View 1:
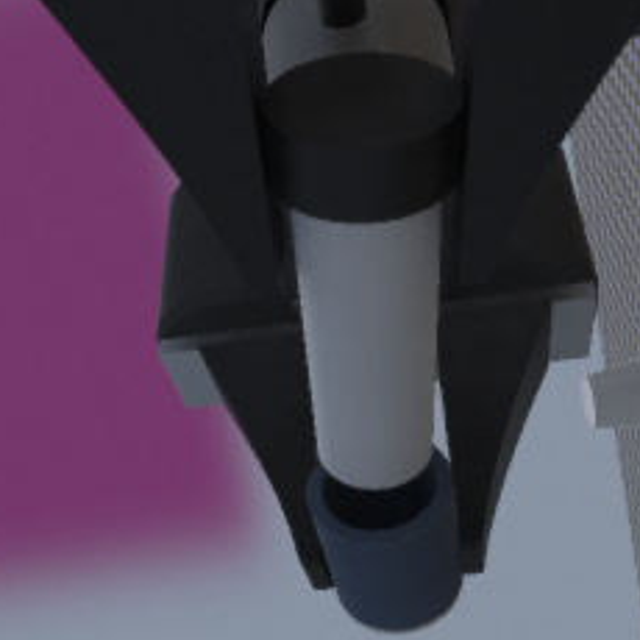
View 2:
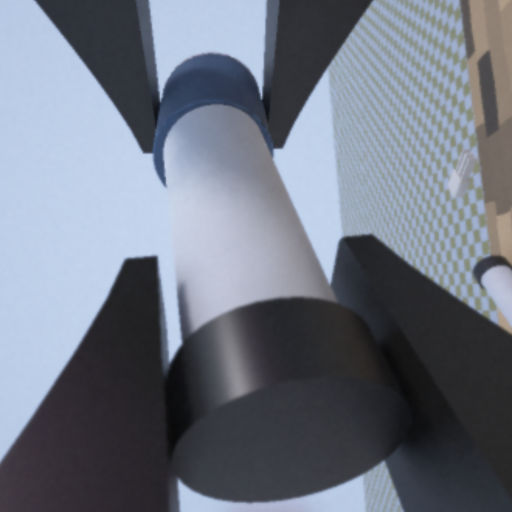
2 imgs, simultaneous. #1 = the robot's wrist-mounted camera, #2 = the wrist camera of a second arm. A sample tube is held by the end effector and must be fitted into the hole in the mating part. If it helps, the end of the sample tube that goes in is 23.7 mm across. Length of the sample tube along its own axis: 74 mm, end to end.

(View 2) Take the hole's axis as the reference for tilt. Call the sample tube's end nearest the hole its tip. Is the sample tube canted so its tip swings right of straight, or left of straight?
Left

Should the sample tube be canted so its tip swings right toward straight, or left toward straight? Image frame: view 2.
Right

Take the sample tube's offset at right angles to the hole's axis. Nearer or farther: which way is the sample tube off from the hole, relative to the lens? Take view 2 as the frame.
Nearer

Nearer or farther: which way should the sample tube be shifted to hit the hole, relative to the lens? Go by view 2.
Farther

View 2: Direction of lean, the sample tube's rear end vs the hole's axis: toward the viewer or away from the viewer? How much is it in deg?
0°

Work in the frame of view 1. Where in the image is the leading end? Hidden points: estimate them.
[375, 447]

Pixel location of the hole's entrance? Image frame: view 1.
[379, 483]

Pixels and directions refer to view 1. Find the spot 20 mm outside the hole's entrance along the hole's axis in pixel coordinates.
[365, 416]

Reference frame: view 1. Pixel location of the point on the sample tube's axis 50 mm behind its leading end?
[367, 240]

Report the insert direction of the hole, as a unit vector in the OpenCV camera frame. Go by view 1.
[0.15, 0.64, 0.75]

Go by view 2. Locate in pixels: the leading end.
[213, 151]

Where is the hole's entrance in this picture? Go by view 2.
[213, 159]

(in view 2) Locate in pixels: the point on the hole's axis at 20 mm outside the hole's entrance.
[214, 203]

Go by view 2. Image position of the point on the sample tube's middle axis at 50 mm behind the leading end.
[254, 304]

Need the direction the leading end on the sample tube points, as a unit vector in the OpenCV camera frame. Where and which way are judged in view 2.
[-0.13, -0.63, 0.76]

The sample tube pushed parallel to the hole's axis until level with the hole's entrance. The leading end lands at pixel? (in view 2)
[213, 140]

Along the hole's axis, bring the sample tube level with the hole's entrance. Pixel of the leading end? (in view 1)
[378, 465]

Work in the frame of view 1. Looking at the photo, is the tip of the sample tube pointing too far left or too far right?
It's pointing too far left.
